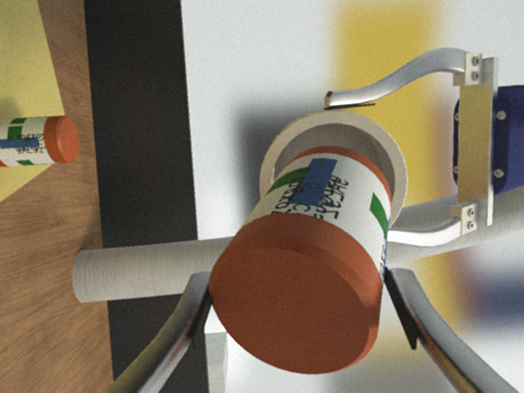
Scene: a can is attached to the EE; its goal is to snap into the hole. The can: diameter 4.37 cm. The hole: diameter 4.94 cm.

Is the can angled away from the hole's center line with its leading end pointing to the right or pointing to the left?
Right
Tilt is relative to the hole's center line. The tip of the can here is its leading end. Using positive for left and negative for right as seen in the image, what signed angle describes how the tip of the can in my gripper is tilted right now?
-14°
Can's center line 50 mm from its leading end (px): (300, 277)
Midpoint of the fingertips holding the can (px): (299, 274)
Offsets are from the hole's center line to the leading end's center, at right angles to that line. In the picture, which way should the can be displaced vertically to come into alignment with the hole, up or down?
Up
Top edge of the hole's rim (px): (334, 123)
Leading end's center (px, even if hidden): (332, 197)
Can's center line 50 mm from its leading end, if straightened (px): (349, 241)
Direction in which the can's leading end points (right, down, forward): [0.32, -0.44, 0.84]
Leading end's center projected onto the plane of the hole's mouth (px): (330, 193)
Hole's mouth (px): (332, 185)
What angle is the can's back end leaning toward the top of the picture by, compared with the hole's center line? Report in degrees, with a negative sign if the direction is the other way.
-14
